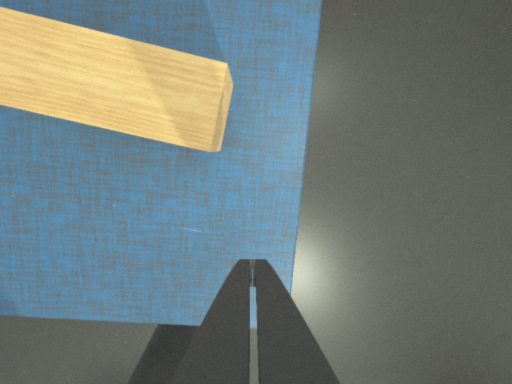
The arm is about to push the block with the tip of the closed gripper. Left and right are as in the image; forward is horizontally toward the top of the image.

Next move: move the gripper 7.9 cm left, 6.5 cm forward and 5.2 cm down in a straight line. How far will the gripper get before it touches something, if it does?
All the way
